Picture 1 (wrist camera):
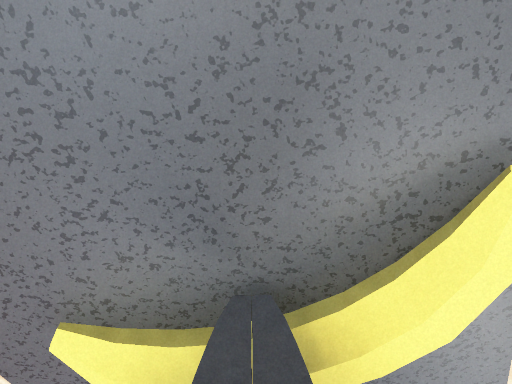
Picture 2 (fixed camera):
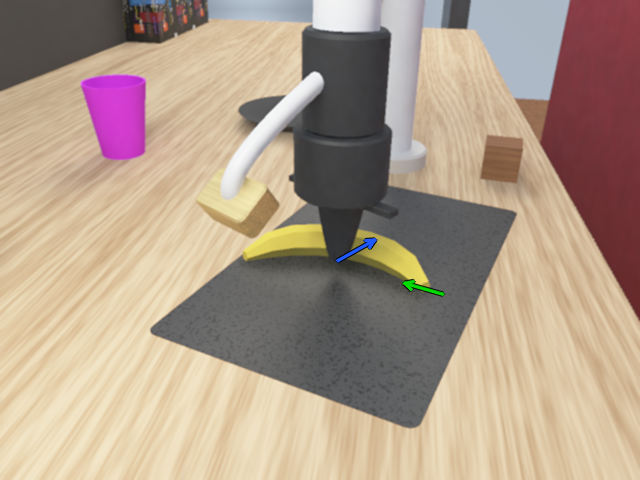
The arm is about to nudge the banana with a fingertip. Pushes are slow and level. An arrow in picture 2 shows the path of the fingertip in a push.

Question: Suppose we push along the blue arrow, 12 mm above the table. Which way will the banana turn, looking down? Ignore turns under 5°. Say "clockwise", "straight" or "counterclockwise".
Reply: counterclockwise
